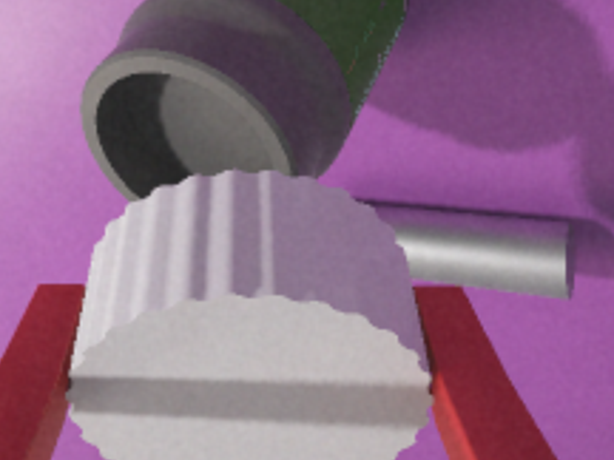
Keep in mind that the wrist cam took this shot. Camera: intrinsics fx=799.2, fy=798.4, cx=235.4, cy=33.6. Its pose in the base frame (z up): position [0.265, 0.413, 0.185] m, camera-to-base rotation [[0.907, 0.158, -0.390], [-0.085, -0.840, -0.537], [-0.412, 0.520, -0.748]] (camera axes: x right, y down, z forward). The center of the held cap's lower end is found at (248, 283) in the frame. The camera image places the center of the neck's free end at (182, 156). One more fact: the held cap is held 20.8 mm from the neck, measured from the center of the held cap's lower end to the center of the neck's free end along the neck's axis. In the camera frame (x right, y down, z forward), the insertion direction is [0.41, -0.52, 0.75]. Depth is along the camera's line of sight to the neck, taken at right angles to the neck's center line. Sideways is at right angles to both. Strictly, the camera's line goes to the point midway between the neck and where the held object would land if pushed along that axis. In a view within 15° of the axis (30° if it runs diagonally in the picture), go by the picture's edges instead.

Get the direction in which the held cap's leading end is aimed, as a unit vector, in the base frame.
[-0.40, 0.04, -0.92]
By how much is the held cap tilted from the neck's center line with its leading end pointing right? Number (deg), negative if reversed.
-21.9
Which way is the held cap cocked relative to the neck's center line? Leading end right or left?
left
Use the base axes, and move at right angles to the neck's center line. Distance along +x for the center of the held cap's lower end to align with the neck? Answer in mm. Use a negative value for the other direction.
-24.0
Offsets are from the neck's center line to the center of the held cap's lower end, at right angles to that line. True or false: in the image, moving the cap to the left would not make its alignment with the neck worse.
True
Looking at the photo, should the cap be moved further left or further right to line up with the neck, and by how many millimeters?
Further left, 24.3 mm
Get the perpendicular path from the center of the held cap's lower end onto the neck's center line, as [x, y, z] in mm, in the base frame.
[-24.0, 6.6, 0.0]
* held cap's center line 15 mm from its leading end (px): (249, 356)
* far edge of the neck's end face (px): (149, 217)
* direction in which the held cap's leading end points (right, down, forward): [0.01, -0.57, 0.82]
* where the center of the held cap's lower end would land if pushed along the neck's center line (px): (289, 206)
